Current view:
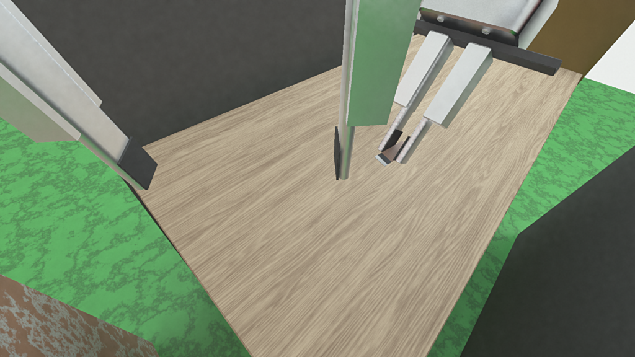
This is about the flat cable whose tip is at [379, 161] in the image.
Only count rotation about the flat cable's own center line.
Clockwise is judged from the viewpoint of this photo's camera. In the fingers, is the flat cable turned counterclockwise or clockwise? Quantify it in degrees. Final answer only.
Clockwise, 11°
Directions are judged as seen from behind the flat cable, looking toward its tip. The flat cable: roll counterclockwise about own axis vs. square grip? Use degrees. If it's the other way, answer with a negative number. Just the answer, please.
11
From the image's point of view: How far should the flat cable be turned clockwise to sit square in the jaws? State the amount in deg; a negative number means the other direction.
-11
